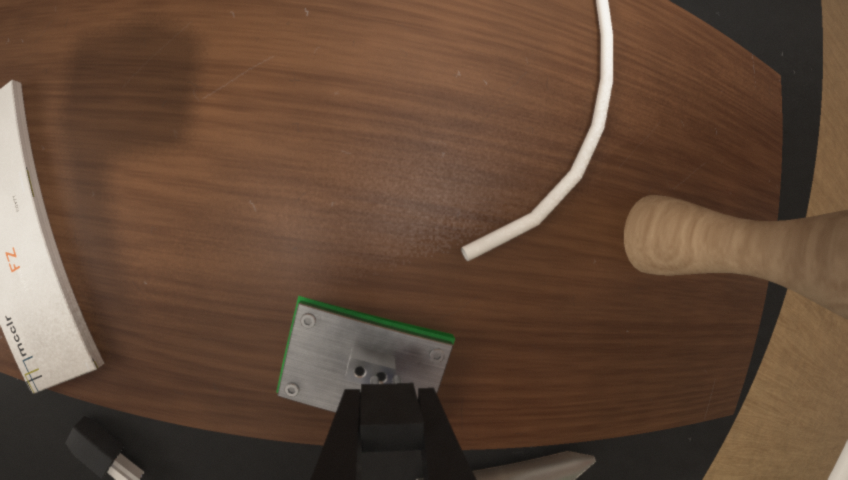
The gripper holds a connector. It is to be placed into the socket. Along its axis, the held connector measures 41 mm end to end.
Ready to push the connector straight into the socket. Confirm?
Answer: Not yet. Twist the connector 17 deg clockwise, as seen from its back end. Shift the connector 5.5 mm left and 1.0 mm towards the camera. Then slide it straight in.
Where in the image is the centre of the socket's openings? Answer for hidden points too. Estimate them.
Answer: (370, 374)
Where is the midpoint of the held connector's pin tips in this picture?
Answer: (385, 379)
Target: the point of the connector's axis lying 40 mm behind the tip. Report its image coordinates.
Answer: (392, 437)
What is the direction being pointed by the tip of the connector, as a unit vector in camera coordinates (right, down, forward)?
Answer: [-0.13, -0.09, 0.99]
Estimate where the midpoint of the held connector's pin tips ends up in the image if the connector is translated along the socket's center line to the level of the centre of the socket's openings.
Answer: (385, 377)
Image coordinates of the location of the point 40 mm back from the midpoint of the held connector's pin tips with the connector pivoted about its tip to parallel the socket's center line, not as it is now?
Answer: (389, 435)
